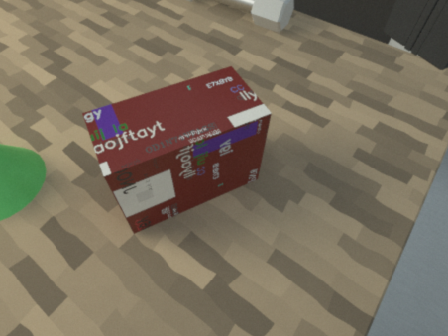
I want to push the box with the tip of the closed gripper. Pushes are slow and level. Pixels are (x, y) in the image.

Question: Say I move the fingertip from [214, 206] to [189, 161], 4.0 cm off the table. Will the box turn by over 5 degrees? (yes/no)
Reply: no
